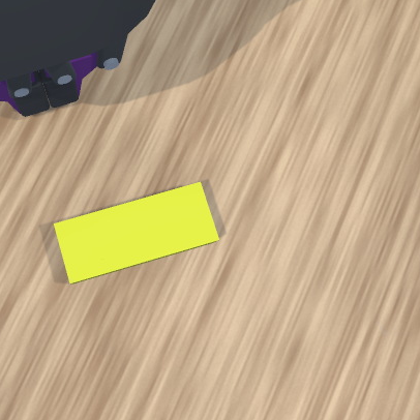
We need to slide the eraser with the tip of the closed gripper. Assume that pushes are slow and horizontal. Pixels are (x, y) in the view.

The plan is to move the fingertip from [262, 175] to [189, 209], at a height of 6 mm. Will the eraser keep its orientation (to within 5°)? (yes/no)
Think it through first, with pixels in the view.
In the view, it goes mostly left.
The center of mass is at [135, 233].
The push's line passes through the center of mass.
Pushing left, through the center of mass, slides it with almost no turn.
Answer: yes
